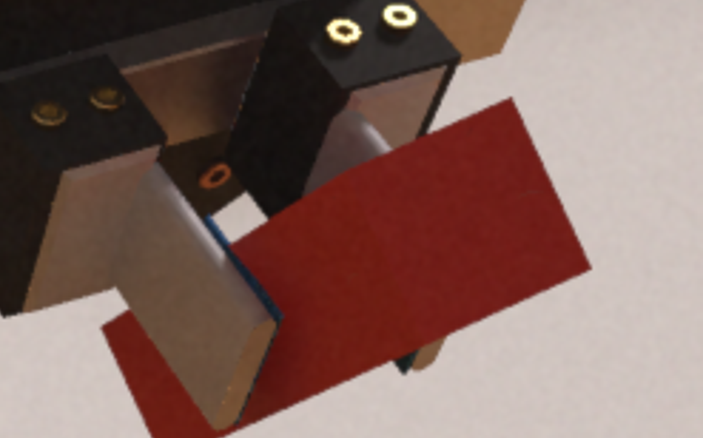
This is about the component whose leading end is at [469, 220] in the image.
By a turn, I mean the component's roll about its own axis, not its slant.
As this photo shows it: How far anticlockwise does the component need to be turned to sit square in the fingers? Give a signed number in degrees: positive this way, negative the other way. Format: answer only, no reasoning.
-7
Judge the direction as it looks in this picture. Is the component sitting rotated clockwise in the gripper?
no
